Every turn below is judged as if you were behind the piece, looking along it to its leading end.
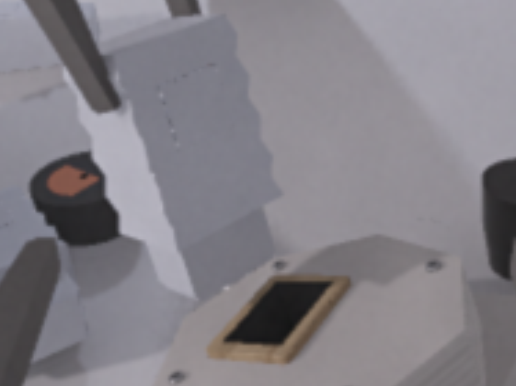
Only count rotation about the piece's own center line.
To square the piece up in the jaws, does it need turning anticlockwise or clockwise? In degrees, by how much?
Anticlockwise, 25 degrees

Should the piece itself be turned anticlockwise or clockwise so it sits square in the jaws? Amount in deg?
Anticlockwise, 25 degrees

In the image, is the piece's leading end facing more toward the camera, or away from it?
Away
